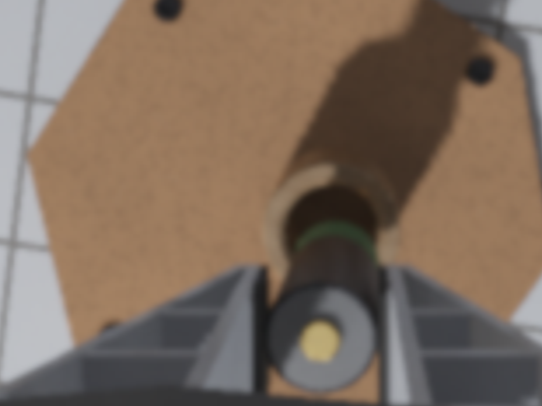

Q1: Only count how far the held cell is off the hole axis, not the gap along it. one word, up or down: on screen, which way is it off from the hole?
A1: down

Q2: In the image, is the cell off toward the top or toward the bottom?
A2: Bottom

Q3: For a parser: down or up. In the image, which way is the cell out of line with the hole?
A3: down

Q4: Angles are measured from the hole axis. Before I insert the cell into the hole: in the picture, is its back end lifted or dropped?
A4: Lifted

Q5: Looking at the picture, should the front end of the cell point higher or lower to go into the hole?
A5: higher
